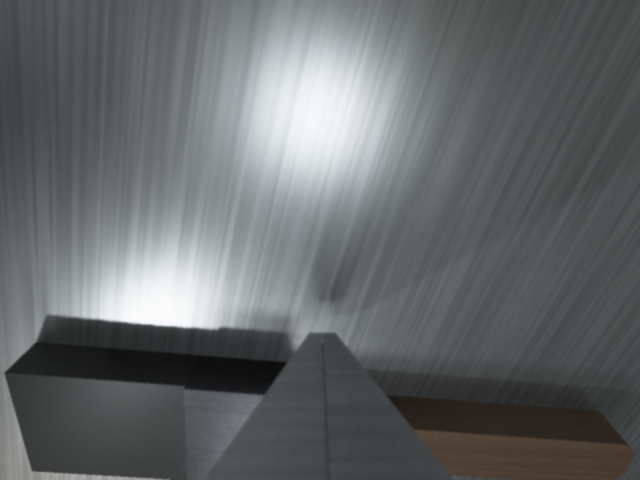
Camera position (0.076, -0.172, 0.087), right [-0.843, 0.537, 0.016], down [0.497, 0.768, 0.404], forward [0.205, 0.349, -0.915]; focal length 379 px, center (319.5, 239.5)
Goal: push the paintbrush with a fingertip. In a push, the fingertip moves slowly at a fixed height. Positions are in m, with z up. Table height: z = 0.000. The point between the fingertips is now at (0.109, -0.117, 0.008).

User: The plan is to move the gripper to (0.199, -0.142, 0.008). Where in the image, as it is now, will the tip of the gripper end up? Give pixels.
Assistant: (7, 422)

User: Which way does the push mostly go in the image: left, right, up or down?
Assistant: left

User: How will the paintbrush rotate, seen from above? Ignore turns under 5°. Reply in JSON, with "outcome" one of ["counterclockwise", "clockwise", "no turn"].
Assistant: {"outcome": "counterclockwise"}

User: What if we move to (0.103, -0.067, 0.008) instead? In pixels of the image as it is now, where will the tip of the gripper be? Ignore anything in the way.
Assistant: (429, 445)
